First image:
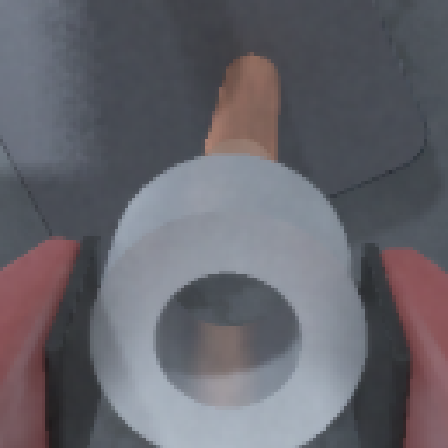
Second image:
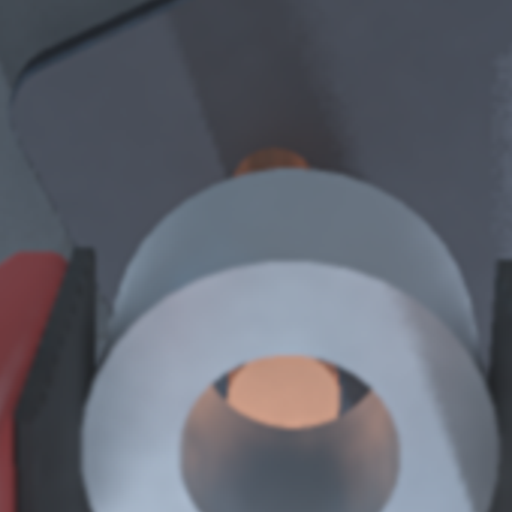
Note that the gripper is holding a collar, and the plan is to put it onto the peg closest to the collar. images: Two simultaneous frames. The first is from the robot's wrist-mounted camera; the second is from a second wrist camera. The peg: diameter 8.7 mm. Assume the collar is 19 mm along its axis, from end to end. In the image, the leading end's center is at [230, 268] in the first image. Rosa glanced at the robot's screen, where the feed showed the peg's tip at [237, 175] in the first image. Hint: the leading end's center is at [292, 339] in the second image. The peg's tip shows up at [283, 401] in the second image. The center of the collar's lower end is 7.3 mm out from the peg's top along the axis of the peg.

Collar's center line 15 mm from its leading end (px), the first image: [228, 323]
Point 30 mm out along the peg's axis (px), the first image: [224, 267]
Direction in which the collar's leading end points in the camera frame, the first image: [0.02, -0.34, 0.94]
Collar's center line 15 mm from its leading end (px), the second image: [290, 428]
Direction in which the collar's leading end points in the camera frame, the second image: [0.02, -0.34, 0.94]
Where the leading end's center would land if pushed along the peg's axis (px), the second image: [290, 301]
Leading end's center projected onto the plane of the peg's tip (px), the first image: [232, 246]
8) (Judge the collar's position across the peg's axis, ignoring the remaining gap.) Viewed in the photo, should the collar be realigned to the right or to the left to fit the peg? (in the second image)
Left
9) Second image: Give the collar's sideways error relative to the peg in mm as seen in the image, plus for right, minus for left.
+1.0 mm
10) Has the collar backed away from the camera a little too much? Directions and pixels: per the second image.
No
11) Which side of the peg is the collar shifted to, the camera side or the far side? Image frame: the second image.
The camera side, 8.4 mm.
